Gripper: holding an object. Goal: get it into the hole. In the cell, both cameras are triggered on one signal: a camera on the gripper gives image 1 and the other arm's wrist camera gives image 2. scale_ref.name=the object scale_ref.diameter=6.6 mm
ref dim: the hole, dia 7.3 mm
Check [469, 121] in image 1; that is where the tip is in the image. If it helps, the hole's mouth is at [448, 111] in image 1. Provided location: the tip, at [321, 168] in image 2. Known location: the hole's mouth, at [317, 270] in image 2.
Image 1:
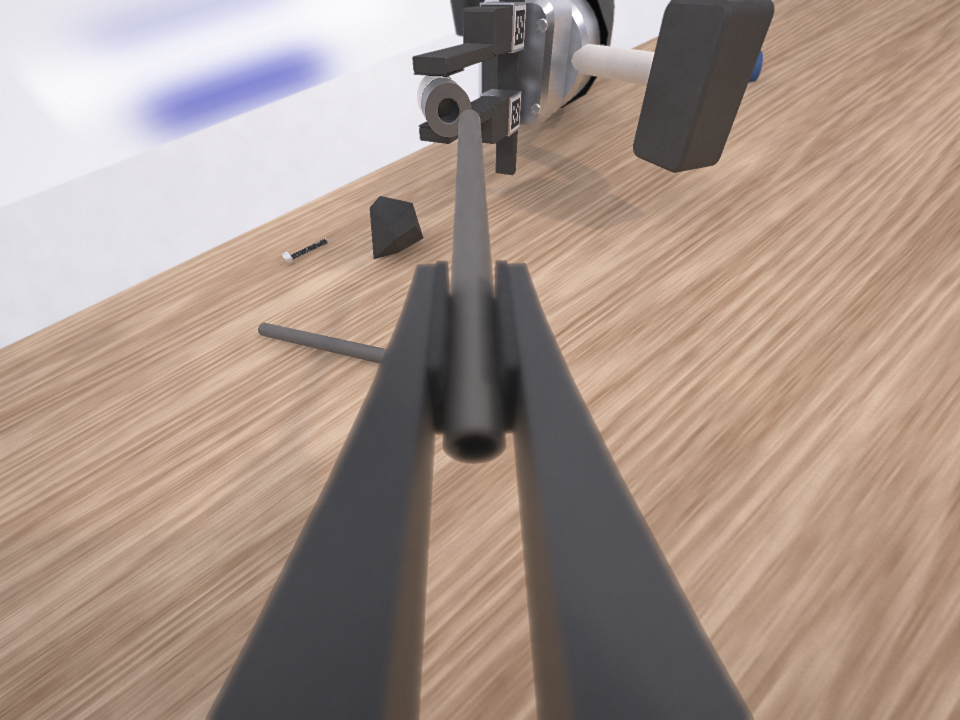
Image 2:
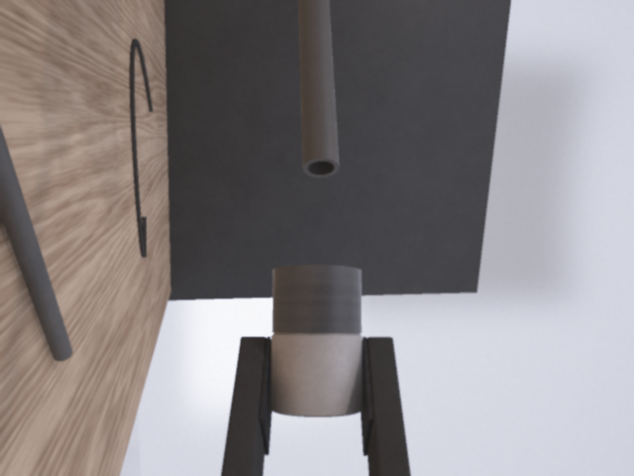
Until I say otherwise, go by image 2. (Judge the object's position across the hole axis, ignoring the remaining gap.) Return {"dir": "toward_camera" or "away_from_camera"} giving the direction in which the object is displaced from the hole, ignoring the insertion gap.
{"dir": "toward_camera"}
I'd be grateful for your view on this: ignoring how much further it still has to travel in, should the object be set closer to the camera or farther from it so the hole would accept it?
farther
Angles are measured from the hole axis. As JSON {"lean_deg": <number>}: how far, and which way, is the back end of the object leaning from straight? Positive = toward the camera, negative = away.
{"lean_deg": -12}
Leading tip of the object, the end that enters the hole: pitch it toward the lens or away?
Away
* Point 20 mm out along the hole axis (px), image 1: [460, 125]
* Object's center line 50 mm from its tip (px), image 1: [470, 188]
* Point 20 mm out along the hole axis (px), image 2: [317, 165]
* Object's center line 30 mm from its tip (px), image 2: [315, 41]
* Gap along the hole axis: 18.3 mm
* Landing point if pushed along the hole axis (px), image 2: [320, 268]
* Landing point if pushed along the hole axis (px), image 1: [458, 108]
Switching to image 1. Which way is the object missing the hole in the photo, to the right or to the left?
It's missing it to the right.
